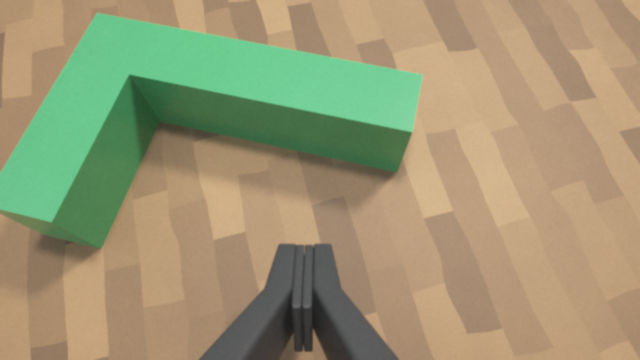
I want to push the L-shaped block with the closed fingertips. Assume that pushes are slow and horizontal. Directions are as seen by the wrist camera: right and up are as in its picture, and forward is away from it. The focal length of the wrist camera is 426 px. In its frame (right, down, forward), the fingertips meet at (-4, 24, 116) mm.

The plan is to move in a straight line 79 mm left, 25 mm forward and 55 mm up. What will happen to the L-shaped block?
It slides, and turns clockwise by about 20° (seen from above).

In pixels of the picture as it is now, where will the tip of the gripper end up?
(68, 86)
